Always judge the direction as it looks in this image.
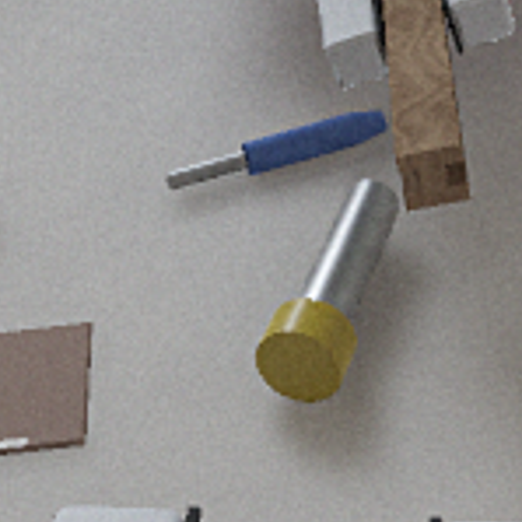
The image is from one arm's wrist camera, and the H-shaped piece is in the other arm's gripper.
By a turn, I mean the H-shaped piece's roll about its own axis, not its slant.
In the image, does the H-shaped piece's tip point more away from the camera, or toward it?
Toward
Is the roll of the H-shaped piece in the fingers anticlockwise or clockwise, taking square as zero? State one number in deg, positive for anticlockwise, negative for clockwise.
-8
